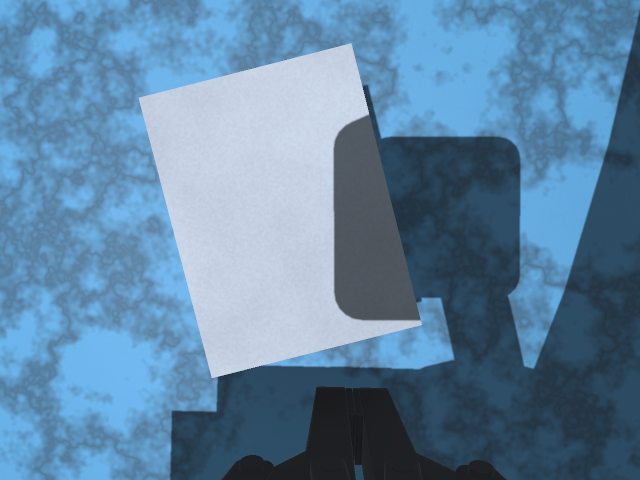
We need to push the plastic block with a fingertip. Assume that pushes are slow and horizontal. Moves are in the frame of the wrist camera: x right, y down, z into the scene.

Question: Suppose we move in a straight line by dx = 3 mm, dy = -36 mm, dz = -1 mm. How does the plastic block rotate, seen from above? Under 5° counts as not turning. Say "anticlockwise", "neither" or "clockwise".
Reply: anticlockwise
